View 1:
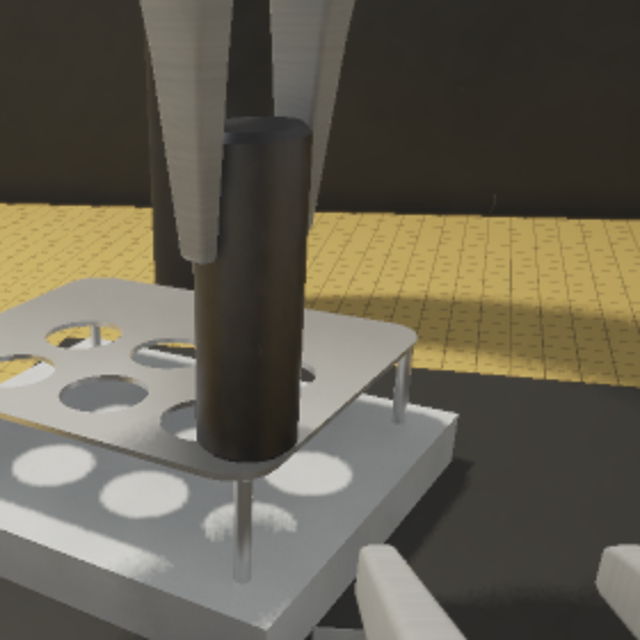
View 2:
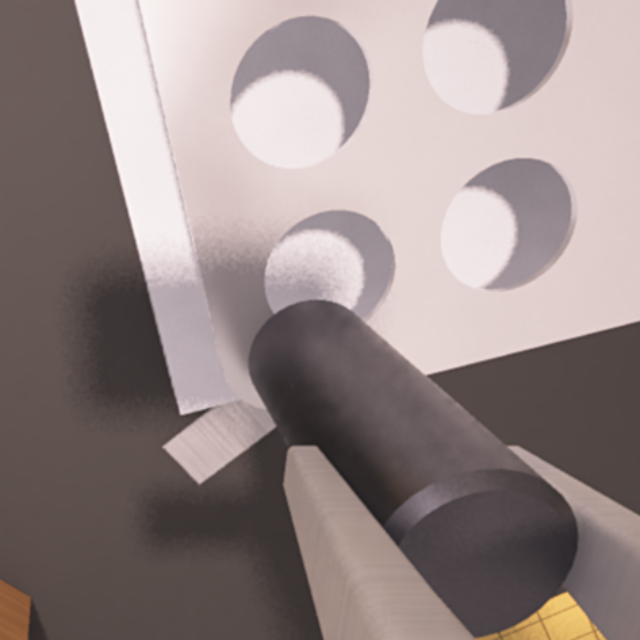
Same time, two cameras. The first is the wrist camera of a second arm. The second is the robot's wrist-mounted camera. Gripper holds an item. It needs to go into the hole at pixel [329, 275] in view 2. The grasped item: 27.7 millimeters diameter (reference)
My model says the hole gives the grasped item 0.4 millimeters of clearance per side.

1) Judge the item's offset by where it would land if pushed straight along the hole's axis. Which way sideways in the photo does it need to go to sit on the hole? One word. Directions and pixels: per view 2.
right
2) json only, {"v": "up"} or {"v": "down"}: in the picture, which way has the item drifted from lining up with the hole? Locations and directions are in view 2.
{"v": "down"}
